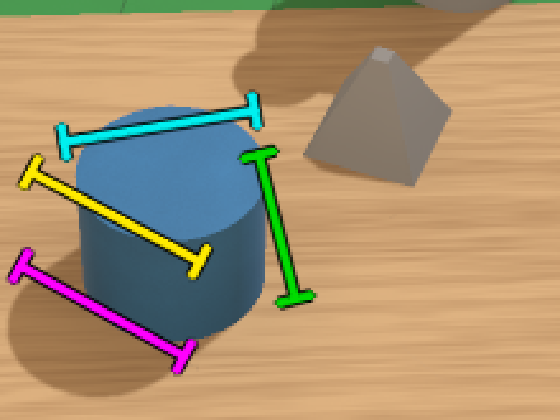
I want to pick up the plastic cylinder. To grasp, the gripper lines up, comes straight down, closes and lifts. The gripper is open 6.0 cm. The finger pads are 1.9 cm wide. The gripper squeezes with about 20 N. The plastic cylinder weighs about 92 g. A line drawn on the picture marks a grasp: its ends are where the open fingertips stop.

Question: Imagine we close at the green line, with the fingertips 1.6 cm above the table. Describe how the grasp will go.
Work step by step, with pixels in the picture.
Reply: Open fingertips: (258, 154) and (295, 299)
Way in: clear.
The fingers overlap it by 2.7 cm from their tips.
They meet a corner or a slope.
That's too steep for friction to hold.
Answer: It slips out as the fingers close.
